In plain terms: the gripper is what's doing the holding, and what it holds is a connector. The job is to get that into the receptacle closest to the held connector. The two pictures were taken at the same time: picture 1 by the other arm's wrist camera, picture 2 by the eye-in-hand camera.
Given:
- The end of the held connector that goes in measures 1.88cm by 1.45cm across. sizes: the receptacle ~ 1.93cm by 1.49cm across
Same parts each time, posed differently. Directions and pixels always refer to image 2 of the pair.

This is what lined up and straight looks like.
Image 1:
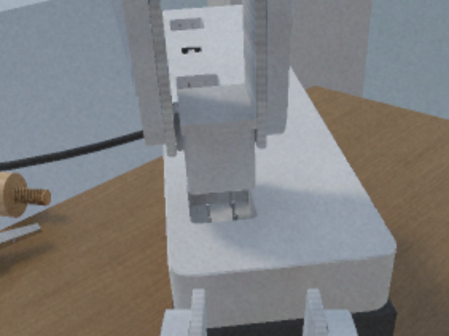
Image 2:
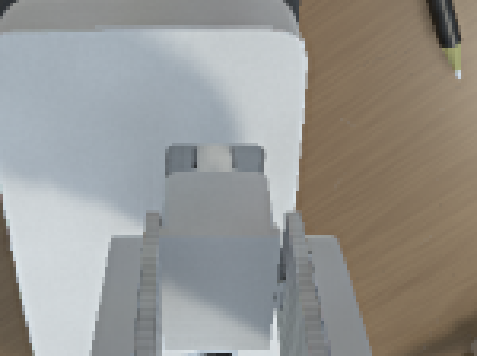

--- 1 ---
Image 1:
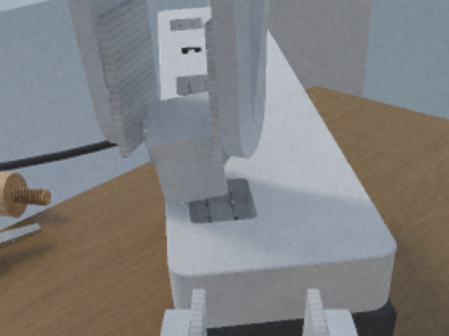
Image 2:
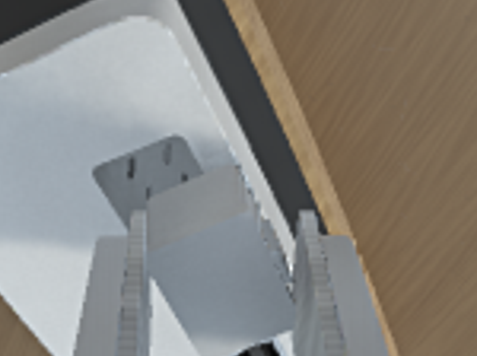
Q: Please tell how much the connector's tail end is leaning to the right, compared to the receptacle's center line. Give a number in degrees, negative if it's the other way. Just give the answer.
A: 4

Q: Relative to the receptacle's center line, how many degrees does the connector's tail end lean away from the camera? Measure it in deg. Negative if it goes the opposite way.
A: -7

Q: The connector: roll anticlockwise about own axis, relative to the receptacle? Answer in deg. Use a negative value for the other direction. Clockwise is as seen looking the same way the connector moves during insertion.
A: -1

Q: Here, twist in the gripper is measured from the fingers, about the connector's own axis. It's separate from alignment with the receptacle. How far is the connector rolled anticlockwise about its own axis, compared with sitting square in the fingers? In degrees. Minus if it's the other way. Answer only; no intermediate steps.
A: 24

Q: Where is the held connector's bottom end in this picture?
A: (213,230)

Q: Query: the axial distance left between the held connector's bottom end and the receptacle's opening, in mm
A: 3

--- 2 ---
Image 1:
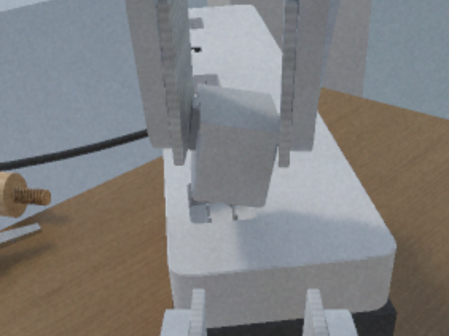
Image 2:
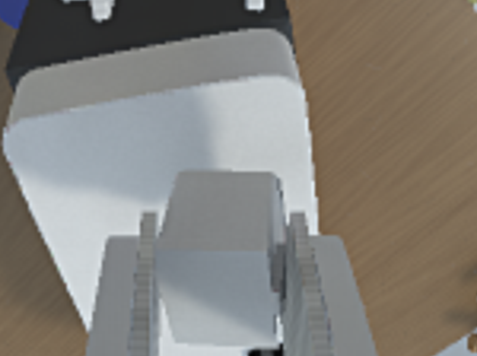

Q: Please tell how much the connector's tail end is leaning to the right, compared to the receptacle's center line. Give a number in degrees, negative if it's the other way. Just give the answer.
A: -12

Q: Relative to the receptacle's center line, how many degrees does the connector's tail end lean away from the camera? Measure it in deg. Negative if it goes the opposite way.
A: 1

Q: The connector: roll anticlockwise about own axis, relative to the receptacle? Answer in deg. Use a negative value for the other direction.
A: -2

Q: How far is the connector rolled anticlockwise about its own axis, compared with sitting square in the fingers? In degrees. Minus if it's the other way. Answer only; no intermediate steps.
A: 9

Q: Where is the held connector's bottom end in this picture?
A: (232,217)

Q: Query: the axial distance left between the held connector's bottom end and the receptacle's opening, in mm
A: 10
